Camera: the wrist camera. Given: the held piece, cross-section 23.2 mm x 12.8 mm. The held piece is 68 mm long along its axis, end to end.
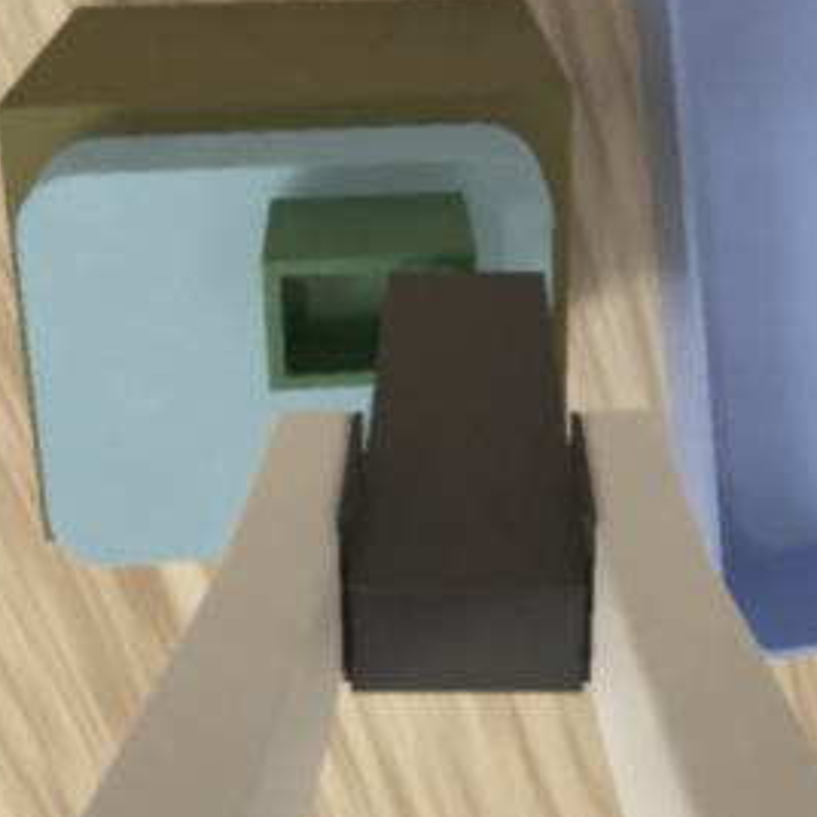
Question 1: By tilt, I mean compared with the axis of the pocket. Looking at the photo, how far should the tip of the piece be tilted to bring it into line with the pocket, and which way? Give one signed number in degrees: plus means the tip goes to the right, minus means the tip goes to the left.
-5°
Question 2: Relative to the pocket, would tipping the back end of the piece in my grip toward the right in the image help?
Yes
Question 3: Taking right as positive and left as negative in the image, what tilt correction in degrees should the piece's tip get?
-5°
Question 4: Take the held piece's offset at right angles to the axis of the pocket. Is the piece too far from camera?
No
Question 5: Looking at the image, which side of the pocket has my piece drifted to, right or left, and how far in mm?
Right, 14.7 mm
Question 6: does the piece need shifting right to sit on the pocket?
no
